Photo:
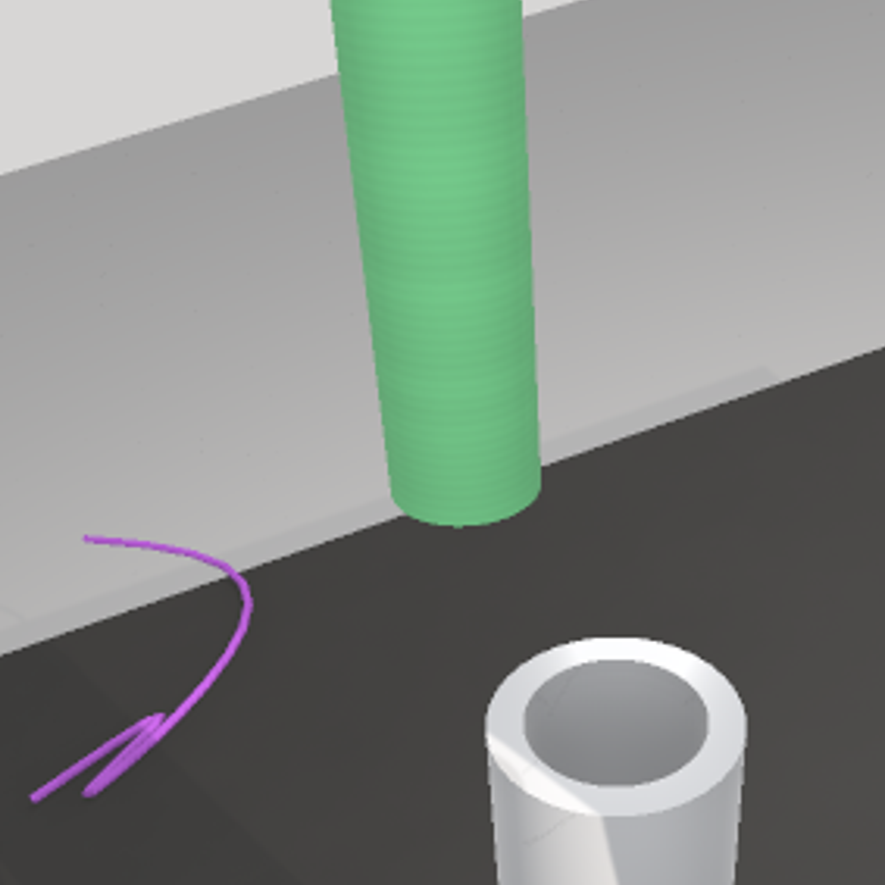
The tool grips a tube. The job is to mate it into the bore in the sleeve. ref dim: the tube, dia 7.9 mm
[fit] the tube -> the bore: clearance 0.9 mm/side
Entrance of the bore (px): (616, 719)
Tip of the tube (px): (466, 484)
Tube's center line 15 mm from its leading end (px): (443, 204)
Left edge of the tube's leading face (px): (390, 487)
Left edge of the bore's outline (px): (523, 724)
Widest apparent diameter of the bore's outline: 185 px
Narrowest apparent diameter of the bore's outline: 127 px
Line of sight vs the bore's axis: 47 degrees
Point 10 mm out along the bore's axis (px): (616, 562)
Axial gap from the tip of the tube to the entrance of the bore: 9.7 mm
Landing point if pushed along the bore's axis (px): (478, 629)
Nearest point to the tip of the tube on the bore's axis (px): (616, 567)

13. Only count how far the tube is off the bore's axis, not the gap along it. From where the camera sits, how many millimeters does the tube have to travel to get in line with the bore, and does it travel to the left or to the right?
7.3 mm, to the right

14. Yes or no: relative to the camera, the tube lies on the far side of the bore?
Yes
